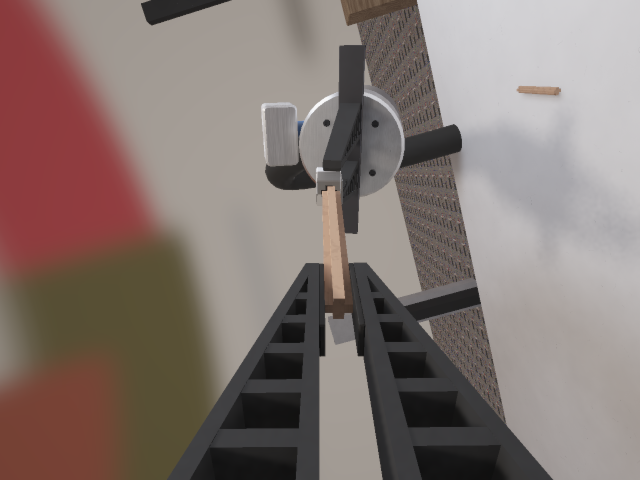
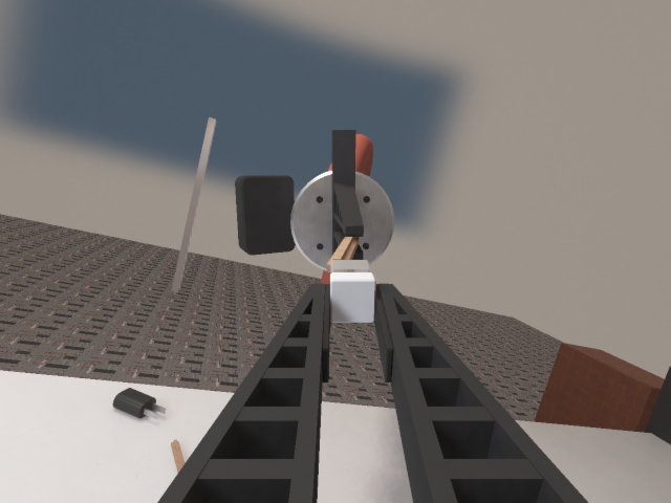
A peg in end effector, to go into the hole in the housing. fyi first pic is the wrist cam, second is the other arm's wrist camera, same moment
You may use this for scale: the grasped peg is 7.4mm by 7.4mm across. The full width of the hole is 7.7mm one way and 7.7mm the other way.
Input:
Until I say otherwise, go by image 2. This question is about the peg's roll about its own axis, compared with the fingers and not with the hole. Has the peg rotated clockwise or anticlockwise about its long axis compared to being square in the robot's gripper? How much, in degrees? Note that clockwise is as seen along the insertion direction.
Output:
0.0°

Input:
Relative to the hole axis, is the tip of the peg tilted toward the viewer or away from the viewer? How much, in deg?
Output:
toward, 1.0°

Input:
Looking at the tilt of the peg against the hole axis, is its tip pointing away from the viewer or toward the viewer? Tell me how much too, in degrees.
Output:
toward, 1.0°

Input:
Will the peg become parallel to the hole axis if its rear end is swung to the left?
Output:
yes

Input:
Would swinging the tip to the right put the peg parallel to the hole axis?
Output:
yes
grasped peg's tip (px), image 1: (331, 194)
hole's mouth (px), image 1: (329, 193)
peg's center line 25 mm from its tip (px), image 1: (333, 225)
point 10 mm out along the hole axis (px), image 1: (329, 200)
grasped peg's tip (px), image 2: (336, 268)
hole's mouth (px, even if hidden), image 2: (349, 277)
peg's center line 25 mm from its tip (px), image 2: (344, 254)
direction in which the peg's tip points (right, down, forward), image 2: [-0.13, 0.19, -0.97]
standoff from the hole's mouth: 13.7 mm
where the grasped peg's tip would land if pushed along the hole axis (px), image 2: (336, 278)
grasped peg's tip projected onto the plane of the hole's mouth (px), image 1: (330, 184)

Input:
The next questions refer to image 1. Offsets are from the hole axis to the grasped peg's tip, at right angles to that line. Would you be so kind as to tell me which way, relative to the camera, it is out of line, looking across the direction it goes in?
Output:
Toward the camera

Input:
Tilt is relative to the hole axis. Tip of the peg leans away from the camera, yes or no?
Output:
No
